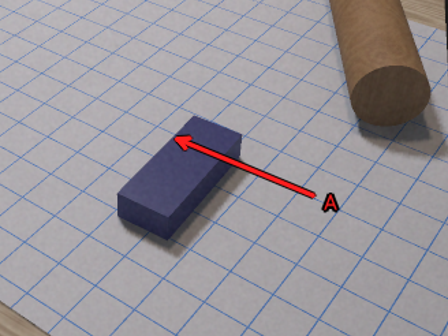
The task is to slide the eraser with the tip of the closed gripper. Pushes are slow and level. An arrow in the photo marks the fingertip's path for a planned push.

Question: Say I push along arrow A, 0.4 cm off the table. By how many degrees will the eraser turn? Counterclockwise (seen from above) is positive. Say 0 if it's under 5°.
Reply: 47
